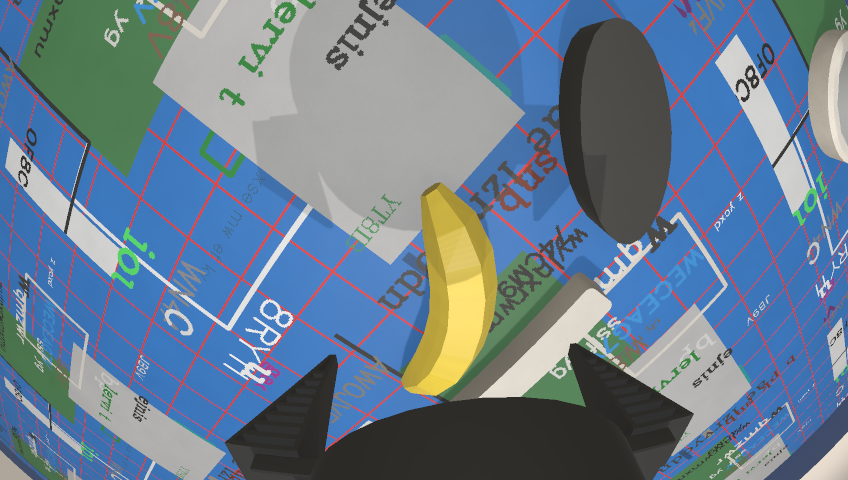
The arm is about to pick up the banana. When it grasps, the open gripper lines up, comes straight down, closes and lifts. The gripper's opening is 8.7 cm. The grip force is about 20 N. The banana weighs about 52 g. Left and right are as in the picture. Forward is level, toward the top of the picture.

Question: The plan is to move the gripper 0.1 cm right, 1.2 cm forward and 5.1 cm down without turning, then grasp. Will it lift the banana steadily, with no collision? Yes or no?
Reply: Yes

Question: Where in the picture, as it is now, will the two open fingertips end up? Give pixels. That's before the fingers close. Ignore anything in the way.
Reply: (356, 269) and (540, 262)

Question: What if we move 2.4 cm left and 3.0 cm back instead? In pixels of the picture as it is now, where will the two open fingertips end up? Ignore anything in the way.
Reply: (290, 409) and (498, 407)

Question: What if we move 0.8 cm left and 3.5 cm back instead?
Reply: (328, 421) and (533, 414)

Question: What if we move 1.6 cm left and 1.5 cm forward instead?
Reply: (288, 325) and (535, 318)

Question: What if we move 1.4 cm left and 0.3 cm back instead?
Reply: (301, 363) and (532, 357)
